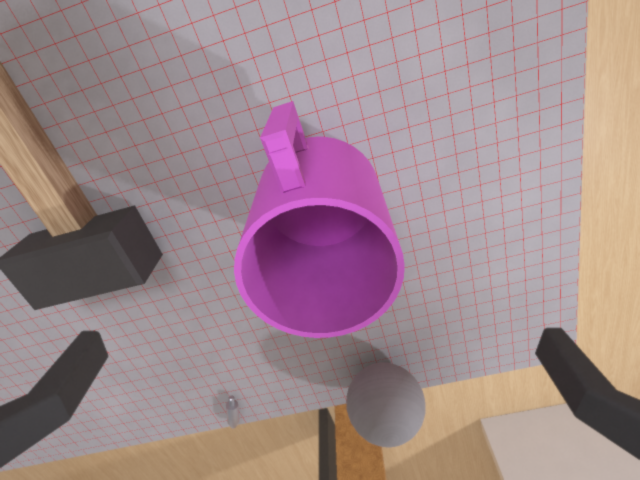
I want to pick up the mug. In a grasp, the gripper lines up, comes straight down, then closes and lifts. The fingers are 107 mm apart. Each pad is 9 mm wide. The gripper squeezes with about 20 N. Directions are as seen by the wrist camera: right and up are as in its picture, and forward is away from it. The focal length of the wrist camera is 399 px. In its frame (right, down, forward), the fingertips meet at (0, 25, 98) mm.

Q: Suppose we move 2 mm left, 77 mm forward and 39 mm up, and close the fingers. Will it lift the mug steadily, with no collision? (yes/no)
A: no

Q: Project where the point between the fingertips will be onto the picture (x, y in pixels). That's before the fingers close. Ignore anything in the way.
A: (315, 208)

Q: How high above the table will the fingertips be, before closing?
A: 98 mm

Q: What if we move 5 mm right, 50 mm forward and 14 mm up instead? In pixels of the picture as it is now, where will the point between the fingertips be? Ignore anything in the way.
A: (333, 271)

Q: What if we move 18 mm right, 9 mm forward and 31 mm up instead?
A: (387, 219)

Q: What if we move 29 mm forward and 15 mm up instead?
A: (321, 273)

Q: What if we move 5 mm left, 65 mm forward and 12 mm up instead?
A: (309, 272)

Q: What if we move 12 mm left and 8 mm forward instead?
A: (278, 336)

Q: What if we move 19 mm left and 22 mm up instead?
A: (242, 252)

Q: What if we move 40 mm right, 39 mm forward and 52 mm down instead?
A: (438, 466)

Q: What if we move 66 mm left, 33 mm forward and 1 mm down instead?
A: (120, 321)
